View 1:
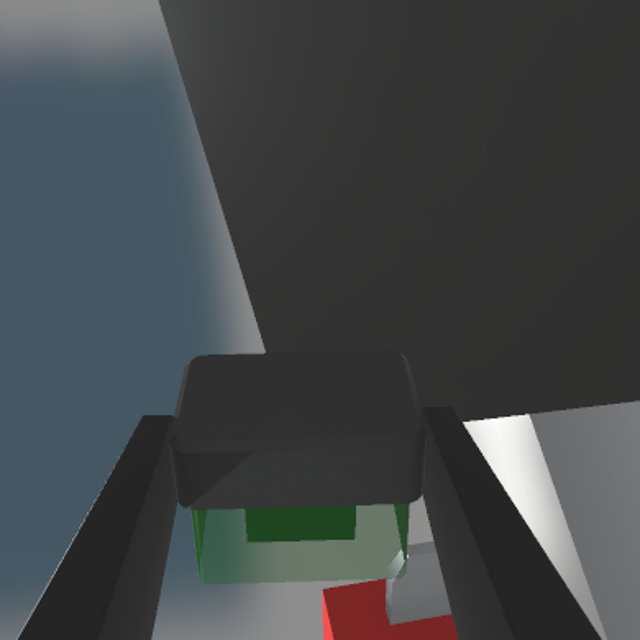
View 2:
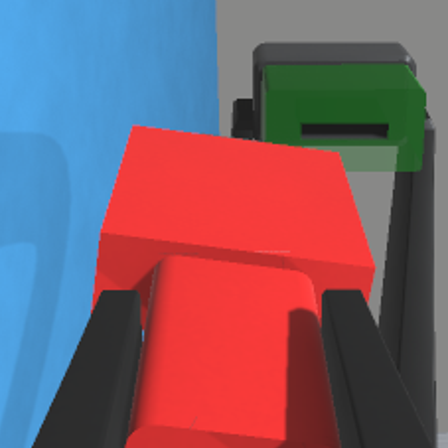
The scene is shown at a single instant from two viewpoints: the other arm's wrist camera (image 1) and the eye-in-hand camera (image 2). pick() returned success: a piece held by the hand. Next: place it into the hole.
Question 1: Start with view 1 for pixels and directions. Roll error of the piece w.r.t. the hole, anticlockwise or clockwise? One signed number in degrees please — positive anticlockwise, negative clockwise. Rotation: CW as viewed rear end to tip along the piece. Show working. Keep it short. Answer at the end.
Across its tip, its midline runs from (406, 551) to (475, 539)
Matched to the hole, that would run from (404, 546) to (477, 544)
So it's rolled about 9° clockwise
=> -9
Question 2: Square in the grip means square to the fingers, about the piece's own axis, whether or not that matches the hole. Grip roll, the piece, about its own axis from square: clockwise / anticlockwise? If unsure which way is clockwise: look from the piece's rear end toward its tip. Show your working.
Across its tip, its midline runs from (406, 551) to (475, 539)
Square in the fingers, that would run from (404, 546) to (477, 544)
So it's rolled about 9° clockwise
=> clockwise
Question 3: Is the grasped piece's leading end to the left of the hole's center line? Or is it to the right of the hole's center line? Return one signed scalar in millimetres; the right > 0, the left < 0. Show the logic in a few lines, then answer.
Tip at (441, 545), hole at (301, 532)
Gap along the axis ≈ 2.2 mm
Pushed straight in, it lands at (442, 534)
Its miss has a component of 141.2 px to the right
Scale that way ≈ 7.36 px/mm
Offset = 141.2 / 7.36 = 19.2 mm
=> 19.2
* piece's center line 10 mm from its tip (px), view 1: (436, 595)
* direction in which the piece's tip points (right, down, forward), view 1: [-0.02, -0.92, -0.39]
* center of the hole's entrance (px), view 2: (344, 131)
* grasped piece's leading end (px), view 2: (230, 142)
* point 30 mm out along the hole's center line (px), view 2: (375, 216)
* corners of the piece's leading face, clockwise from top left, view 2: (201, 133), (261, 141), (259, 150), (199, 142)
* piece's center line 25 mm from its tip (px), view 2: (230, 213)
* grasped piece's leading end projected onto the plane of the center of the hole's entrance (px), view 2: (230, 137)
